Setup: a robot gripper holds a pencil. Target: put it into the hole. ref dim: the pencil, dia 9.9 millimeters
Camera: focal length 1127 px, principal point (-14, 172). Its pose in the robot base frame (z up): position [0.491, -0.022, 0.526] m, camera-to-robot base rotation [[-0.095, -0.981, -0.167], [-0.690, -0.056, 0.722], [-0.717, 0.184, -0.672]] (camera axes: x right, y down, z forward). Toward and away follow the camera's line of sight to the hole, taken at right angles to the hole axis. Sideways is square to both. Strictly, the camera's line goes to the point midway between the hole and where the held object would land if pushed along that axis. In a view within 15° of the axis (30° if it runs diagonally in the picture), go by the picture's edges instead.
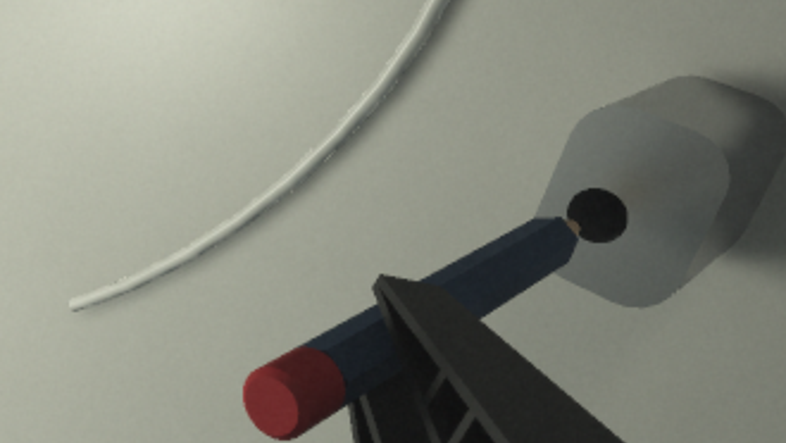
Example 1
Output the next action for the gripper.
It's lined up and straight, so guide it straight in.

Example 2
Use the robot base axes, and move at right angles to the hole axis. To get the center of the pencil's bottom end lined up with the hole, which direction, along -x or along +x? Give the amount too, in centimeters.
-x, 0.02 cm

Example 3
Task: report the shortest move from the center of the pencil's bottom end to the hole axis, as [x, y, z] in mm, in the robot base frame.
[-0.2, -0.4, 0.0]

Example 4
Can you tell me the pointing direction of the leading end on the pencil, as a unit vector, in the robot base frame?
[0.00, 0.00, -1.00]

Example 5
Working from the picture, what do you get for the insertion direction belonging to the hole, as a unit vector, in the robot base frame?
[0.00, 0.00, -1.00]
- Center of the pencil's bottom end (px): (578, 224)
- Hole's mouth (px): (596, 215)
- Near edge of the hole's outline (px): (621, 201)
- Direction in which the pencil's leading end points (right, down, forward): [0.72, -0.18, 0.67]
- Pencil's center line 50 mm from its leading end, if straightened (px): (467, 289)
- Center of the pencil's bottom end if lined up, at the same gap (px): (580, 225)
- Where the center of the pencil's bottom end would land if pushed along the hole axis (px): (594, 214)
